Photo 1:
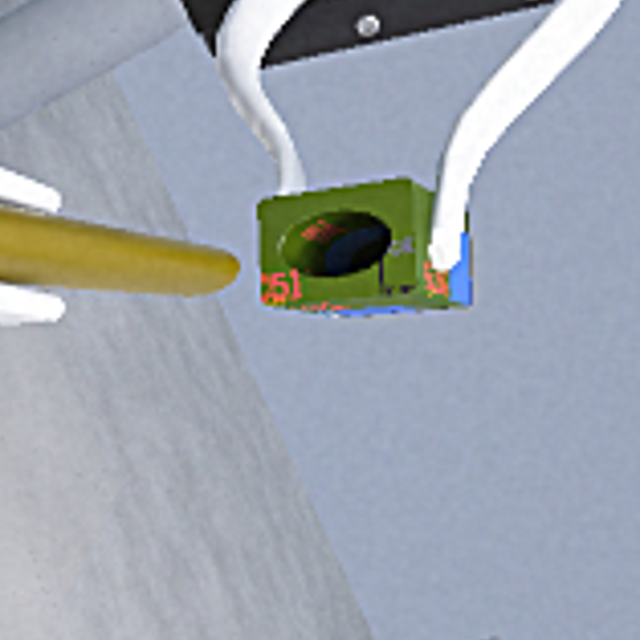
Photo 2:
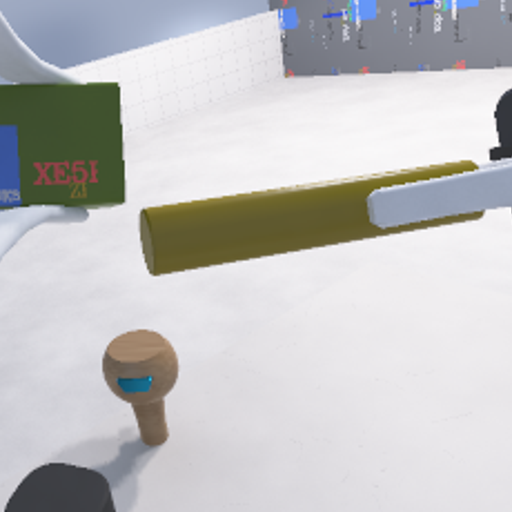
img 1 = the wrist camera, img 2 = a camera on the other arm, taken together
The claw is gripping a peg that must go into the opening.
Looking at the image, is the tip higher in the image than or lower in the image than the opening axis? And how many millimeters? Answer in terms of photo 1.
lower, 9.2 mm
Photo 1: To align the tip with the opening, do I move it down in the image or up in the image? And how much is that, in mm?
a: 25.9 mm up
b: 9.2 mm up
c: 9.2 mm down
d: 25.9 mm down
b
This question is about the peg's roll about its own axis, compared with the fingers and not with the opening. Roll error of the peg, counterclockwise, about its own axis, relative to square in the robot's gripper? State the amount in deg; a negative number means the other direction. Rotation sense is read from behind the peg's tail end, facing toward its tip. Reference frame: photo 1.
0
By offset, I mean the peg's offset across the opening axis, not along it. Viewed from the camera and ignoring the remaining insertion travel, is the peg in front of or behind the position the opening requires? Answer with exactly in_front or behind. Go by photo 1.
behind
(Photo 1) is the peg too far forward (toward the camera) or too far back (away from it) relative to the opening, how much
too far back, 18.2 mm
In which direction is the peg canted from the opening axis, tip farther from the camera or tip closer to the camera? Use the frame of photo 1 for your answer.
farther
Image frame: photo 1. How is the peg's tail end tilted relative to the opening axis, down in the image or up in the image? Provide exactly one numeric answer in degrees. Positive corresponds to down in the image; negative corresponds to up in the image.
1
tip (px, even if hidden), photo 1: [195, 271]
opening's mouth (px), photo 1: [333, 243]
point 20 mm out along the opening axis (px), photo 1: [285, 228]
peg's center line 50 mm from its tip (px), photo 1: [49, 252]
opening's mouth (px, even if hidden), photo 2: [113, 148]
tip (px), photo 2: [146, 242]
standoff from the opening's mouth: 6.7 mm
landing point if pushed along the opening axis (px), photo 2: [116, 244]
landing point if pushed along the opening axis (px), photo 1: [213, 274]
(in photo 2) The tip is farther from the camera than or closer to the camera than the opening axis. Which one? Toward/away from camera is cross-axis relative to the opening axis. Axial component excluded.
farther
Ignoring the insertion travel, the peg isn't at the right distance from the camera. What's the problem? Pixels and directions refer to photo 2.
It's too far from the camera.
